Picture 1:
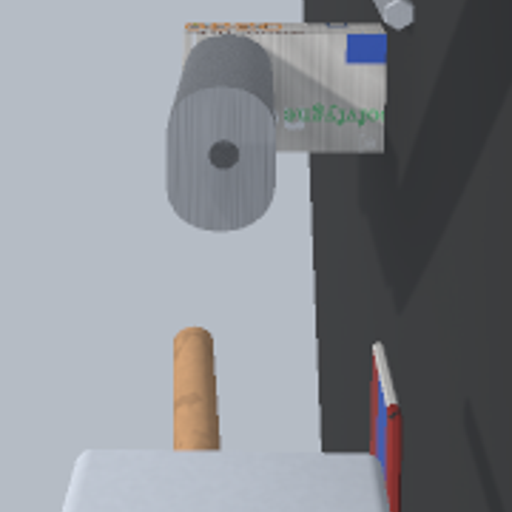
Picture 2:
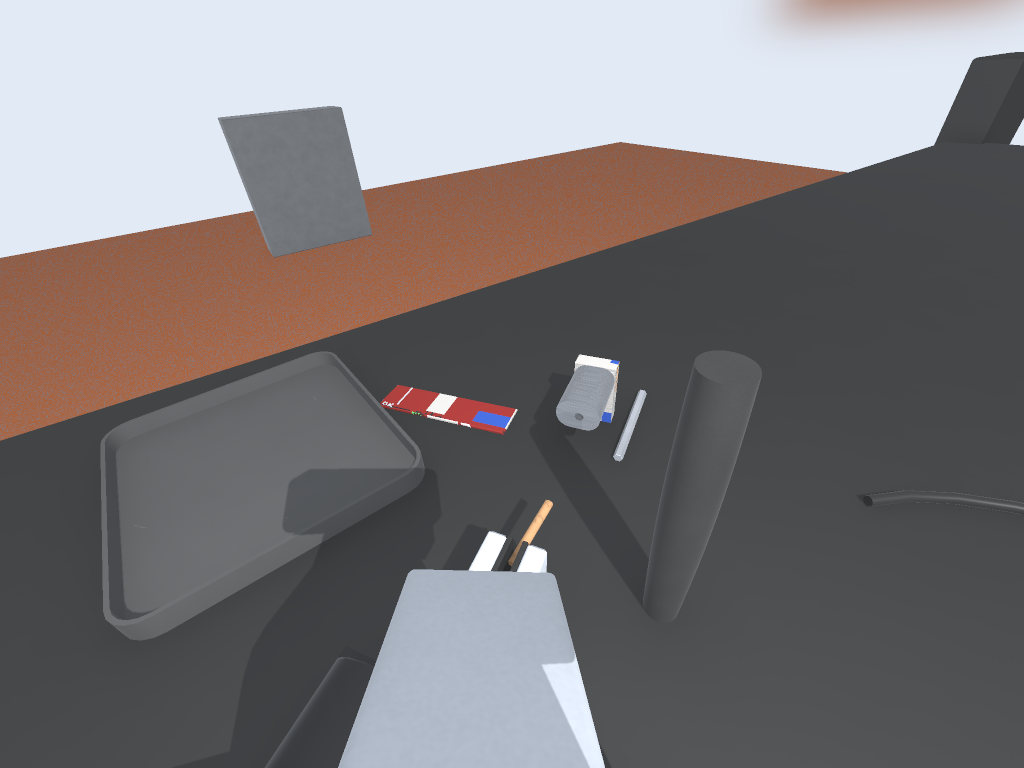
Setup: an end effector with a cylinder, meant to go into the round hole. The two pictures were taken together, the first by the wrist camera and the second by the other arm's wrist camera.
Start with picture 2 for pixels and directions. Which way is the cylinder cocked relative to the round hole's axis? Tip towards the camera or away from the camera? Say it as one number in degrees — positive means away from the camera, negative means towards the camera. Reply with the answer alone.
-7.7
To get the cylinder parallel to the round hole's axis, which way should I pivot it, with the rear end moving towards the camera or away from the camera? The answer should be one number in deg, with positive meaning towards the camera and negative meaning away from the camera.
7.7
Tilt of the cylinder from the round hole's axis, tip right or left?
Right
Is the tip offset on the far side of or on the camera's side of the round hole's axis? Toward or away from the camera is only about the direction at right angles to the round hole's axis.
Camera's side
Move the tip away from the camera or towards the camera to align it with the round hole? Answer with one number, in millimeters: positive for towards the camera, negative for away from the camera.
-2
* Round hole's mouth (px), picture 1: (223, 155)
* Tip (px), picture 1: (193, 343)
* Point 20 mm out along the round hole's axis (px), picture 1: (219, 200)
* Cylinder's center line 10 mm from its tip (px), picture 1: (195, 413)
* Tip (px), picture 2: (549, 502)
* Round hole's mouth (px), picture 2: (578, 417)
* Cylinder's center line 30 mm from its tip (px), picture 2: (518, 553)
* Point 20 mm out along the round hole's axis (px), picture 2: (569, 438)
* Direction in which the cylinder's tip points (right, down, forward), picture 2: [0.51, -0.60, 0.61]
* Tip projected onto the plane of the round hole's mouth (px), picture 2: (585, 417)
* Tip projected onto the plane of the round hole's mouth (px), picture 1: (218, 132)
